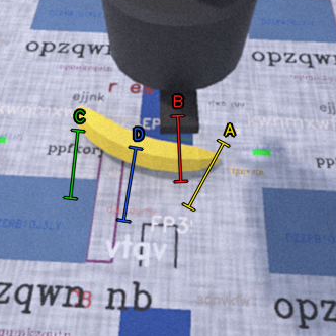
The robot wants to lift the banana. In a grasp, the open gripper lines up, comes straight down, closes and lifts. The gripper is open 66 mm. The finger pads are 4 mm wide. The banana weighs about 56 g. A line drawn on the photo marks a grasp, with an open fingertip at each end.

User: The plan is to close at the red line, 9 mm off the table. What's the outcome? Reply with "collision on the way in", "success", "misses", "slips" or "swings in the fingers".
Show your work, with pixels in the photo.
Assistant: Open fingertips: (177, 116) and (180, 181)
Way in: clear.
The fingers overlap it by 15 mm from their tips.
Width at the pads: 26 mm
Once gripped, the pads press on it about 5° from head-on.
Weight: about 56 g
Center of mass: (138, 144), 37 mm horizontally from the middle of where it's gripped
The pads can hold that.
Answer: success
